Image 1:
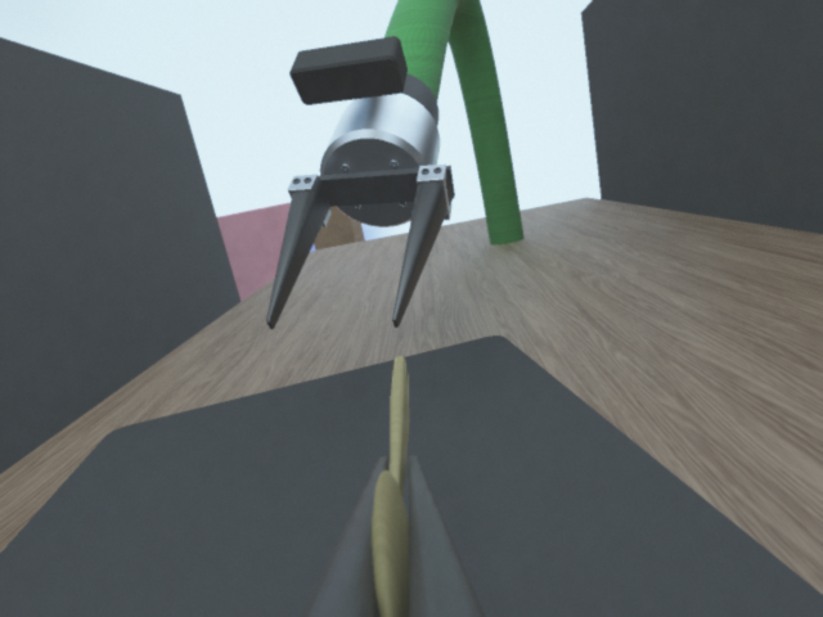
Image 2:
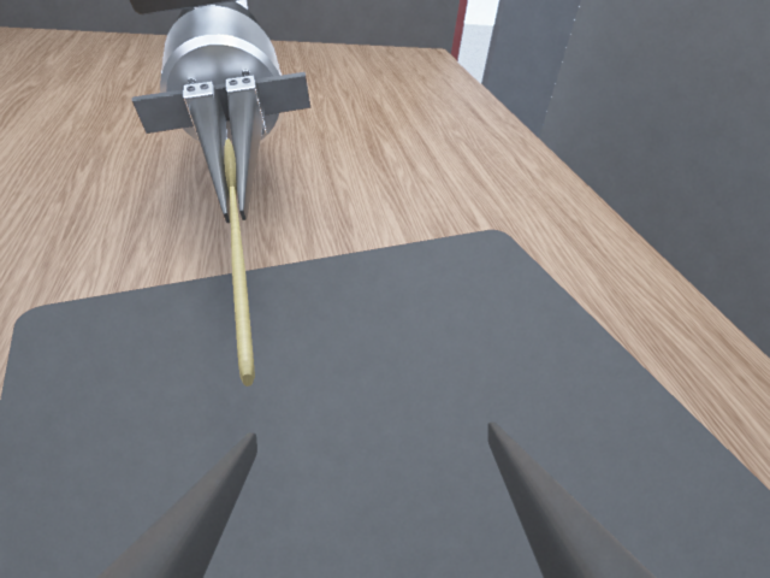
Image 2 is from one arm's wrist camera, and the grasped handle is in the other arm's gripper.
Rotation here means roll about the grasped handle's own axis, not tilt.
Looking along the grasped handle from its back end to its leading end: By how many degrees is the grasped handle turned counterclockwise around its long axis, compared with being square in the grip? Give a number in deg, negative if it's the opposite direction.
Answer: +9.3
